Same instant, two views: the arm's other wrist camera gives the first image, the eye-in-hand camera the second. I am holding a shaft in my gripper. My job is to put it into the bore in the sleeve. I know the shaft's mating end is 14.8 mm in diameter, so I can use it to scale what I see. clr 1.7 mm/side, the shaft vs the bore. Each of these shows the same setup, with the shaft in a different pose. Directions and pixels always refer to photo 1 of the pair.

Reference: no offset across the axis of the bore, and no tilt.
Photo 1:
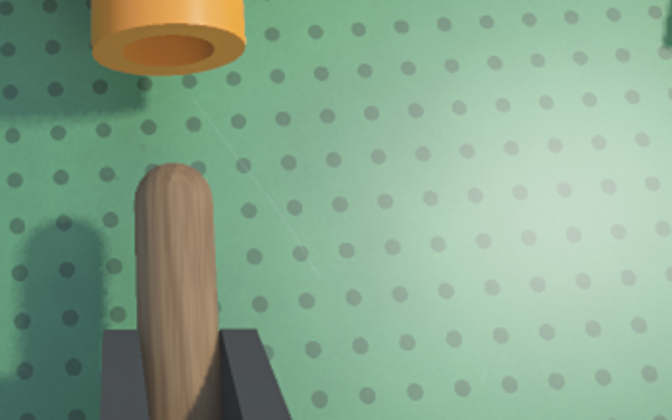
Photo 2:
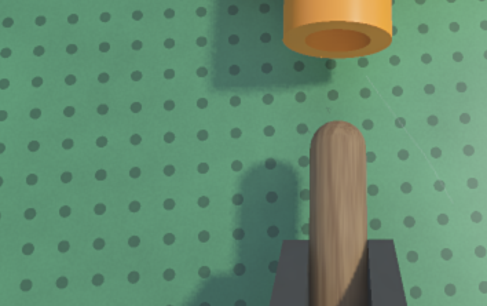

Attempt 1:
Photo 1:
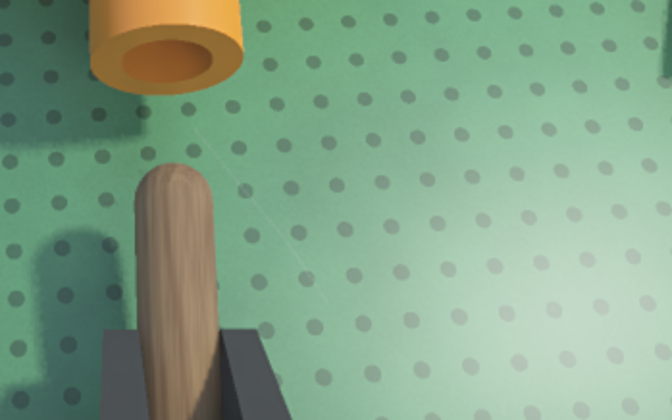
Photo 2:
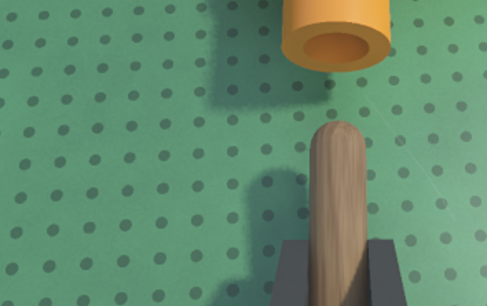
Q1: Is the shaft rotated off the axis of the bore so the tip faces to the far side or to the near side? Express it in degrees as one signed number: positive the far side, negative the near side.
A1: -8
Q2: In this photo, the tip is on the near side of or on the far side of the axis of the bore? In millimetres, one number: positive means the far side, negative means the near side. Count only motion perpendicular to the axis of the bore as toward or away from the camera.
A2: 3

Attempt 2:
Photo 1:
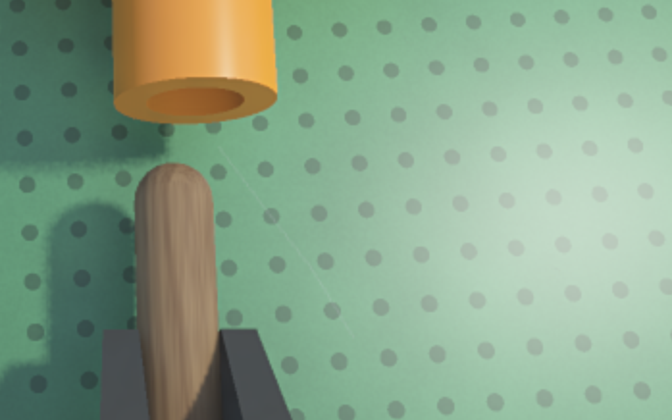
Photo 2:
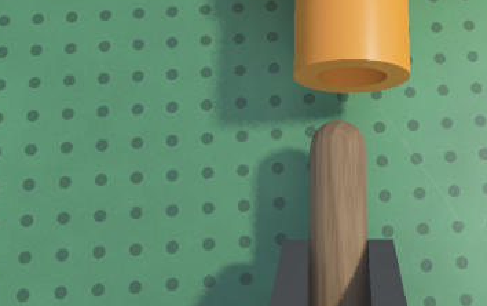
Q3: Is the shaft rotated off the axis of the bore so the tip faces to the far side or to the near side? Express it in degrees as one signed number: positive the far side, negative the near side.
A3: 0
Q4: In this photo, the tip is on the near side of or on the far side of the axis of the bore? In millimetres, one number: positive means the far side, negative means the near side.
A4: 8

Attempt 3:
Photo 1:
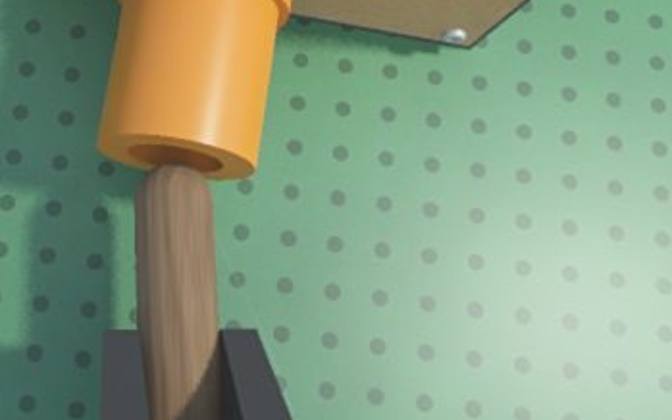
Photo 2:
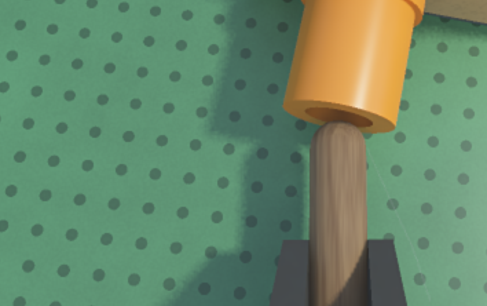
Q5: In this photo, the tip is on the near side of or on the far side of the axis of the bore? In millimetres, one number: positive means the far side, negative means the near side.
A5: 3

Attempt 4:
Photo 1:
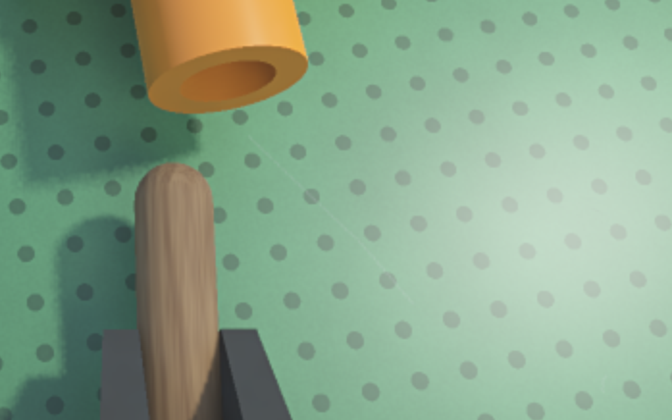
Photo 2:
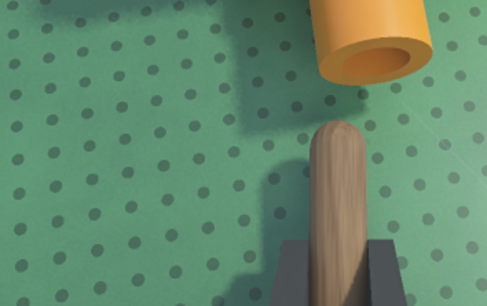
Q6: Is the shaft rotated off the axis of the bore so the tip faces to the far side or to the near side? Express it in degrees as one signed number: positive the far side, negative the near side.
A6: -4
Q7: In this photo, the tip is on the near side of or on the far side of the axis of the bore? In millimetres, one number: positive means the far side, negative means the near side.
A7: 7

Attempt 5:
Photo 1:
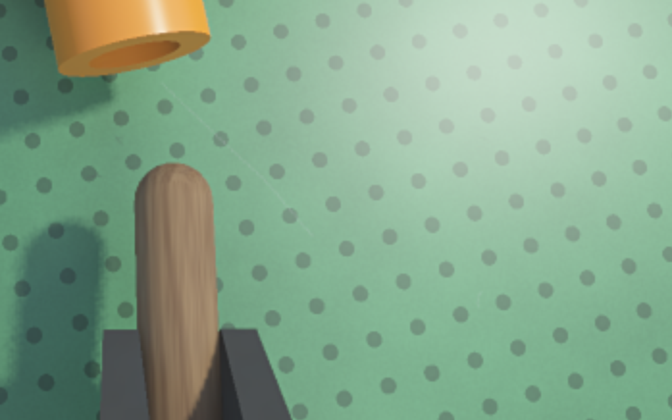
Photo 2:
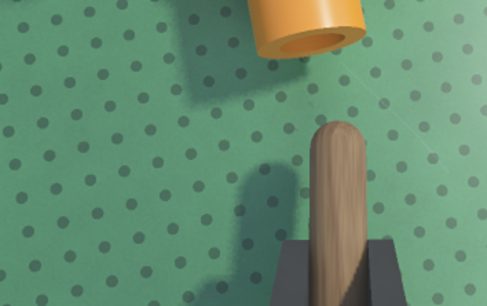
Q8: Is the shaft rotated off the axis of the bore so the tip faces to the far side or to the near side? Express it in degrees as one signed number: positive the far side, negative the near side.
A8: 8
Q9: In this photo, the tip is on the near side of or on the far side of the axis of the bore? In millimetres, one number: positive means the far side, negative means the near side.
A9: 0
